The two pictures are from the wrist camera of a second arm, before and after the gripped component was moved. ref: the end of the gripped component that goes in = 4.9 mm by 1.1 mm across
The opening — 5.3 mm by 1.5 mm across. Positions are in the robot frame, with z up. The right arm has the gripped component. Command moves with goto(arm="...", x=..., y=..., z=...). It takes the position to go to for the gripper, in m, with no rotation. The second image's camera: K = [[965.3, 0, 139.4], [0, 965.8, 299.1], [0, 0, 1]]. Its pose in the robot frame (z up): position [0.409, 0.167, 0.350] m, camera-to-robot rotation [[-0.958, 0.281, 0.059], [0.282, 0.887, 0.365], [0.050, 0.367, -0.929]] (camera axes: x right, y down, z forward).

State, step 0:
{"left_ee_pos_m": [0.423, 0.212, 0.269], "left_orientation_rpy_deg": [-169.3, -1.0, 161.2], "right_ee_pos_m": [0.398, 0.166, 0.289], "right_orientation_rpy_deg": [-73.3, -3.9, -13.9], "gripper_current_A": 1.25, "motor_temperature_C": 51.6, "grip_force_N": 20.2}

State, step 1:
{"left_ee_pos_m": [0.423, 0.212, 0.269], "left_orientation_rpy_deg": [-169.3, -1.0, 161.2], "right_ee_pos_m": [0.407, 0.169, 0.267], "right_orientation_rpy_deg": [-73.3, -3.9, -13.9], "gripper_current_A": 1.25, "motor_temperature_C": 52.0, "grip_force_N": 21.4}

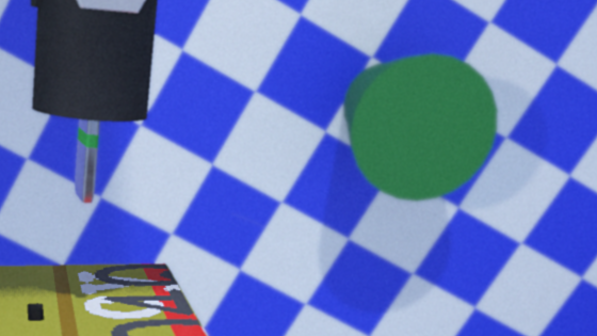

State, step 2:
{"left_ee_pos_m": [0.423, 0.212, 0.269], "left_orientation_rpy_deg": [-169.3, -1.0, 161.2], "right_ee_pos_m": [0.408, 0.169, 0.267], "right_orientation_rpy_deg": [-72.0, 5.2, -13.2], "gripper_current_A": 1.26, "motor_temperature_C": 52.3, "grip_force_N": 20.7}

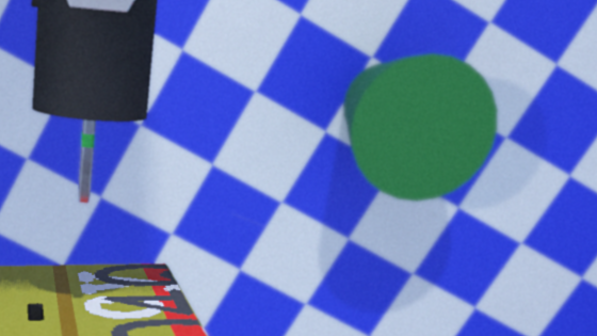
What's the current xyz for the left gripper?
[0.423, 0.212, 0.269]
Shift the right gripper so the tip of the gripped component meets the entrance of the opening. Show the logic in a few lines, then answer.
Now at [0.408, 0.169, 0.267]
Move by [0.007, 0.008, 0.001]
x: 0.408 + 0.007 = 0.415
y: 0.169 + 0.008 = 0.177
z: 0.267 + 0.001 = 0.268
Answer: goto(arm="right", x=0.415, y=0.177, z=0.268)
